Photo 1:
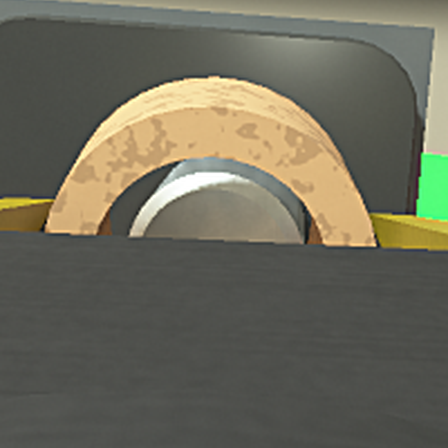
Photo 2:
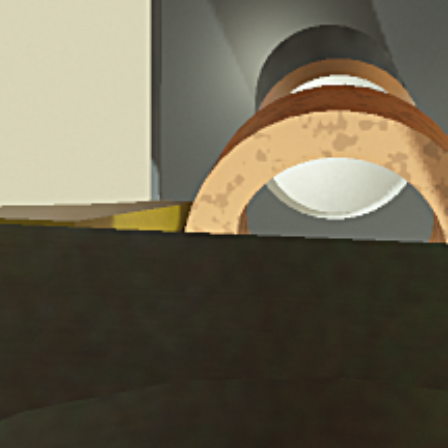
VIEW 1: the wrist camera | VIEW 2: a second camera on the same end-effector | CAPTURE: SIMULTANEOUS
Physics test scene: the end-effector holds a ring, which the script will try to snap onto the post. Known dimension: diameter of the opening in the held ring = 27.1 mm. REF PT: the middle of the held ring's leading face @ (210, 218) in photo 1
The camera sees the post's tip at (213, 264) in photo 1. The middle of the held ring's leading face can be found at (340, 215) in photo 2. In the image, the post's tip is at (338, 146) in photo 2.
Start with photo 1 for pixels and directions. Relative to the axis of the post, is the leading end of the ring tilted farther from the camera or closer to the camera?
closer

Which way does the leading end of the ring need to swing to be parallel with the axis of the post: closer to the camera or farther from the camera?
farther

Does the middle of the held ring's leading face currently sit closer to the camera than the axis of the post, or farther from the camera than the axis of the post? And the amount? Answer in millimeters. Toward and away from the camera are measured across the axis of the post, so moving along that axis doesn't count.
closer, 7.9 mm

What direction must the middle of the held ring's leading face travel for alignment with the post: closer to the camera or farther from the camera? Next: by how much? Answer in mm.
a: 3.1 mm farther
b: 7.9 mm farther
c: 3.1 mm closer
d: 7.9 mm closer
b

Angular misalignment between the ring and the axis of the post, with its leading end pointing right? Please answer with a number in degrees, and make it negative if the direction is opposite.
-7

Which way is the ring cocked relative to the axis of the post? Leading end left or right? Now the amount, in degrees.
left, 7 degrees
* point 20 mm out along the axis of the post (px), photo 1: (197, 313)
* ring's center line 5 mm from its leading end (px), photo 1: (209, 231)
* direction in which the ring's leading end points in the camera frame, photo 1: [0.02, -0.20, 0.98]
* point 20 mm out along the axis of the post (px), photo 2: (349, 203)
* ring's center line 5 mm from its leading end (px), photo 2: (339, 227)
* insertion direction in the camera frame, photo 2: [-0.06, -0.30, 0.95]
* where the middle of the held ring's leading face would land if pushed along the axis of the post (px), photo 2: (337, 196)
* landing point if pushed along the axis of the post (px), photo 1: (214, 207)
